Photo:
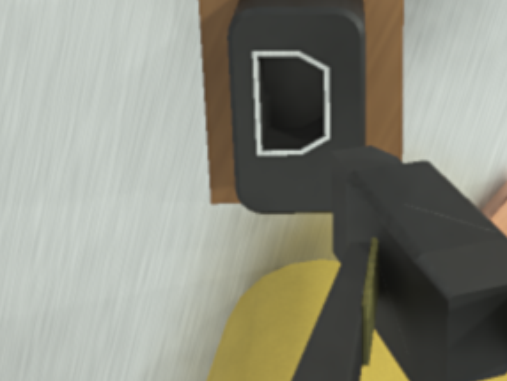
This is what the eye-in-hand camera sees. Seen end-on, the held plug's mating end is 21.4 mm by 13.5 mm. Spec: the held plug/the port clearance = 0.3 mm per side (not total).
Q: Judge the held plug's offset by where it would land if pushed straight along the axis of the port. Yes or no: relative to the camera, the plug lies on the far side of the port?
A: Yes
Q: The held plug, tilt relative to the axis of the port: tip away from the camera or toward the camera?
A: Away
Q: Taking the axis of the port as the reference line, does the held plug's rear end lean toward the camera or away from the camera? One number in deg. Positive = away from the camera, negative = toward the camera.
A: -2.3
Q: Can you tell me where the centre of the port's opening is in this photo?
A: [292, 103]
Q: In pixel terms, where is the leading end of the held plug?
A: [364, 196]
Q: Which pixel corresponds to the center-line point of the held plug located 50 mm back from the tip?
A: [472, 327]
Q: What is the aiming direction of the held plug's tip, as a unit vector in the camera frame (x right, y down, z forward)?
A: [-0.39, -0.30, 0.87]
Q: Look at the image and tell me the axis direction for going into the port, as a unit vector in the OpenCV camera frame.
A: [-0.08, -0.33, 0.94]
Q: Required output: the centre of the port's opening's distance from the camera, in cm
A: 22.7 cm
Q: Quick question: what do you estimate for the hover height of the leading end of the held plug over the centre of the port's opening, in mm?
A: 28.5 mm
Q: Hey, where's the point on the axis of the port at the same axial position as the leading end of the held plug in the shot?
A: [284, 157]
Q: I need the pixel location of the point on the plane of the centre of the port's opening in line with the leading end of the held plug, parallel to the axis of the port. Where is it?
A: [363, 139]
